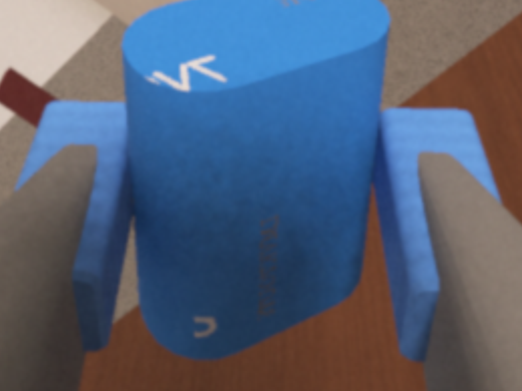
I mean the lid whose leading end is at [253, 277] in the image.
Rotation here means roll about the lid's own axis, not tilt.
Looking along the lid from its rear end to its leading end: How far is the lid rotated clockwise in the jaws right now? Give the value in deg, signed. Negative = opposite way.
-29.7
